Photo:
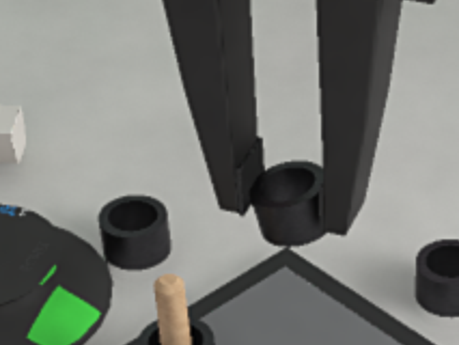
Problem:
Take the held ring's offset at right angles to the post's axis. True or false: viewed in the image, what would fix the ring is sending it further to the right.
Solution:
False
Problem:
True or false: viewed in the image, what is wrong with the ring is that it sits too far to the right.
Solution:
True
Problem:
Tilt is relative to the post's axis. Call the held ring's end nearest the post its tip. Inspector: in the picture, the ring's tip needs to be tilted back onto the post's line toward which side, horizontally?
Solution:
Left
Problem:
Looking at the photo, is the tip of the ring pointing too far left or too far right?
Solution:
It's pointing too far right.
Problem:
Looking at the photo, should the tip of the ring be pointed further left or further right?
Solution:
It should be pointed further left.
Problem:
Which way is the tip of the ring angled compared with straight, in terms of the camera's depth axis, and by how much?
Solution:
Toward the camera, 3°
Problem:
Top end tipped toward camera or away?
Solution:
away
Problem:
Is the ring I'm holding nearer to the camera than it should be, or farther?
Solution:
It's farther than it should be.
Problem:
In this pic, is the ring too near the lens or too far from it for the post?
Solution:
Too far
